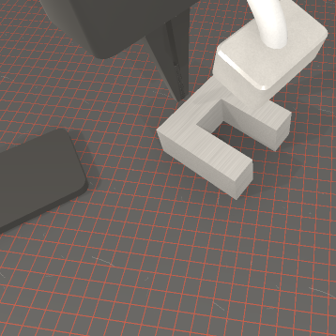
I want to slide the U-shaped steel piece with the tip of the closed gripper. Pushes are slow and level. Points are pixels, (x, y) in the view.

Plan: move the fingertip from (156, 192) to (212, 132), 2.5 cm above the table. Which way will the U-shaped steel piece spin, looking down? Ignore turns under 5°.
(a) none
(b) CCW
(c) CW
a
